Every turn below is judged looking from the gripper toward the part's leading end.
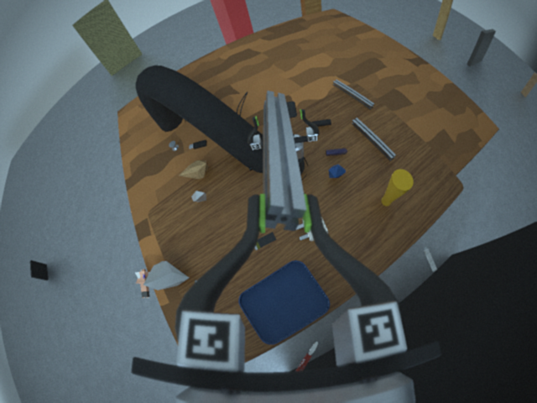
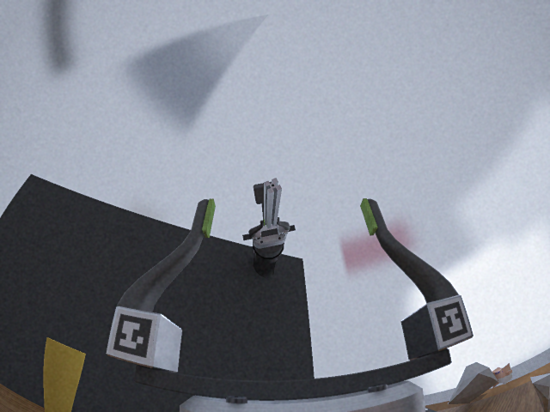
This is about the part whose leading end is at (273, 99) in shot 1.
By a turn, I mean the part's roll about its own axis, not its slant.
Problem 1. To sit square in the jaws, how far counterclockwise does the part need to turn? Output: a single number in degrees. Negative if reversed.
12
